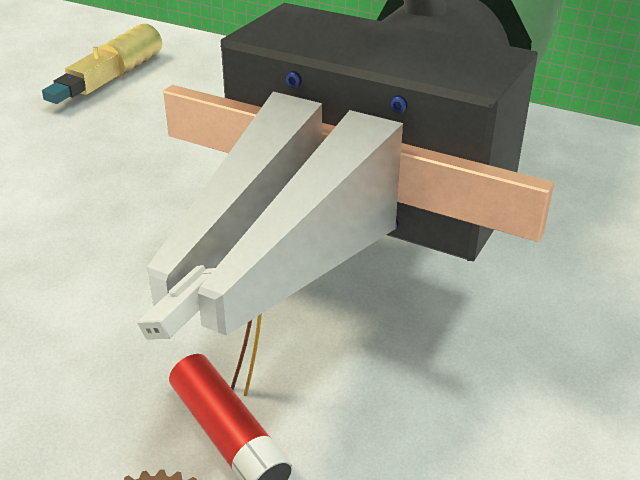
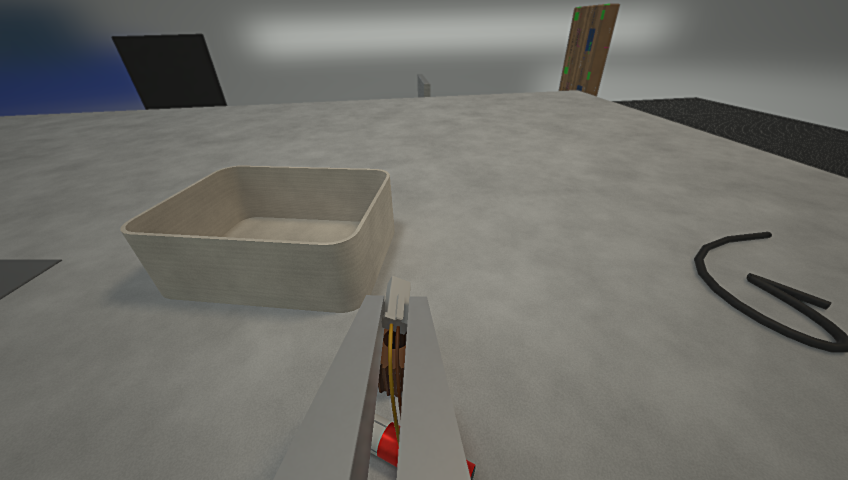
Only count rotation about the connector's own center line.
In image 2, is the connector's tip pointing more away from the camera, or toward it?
Away
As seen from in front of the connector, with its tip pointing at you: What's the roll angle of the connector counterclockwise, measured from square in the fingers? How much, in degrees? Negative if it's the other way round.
25
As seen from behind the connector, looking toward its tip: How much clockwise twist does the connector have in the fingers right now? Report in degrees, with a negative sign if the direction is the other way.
25
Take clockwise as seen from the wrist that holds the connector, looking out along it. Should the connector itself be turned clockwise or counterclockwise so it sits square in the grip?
Counterclockwise
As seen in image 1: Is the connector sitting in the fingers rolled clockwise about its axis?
No
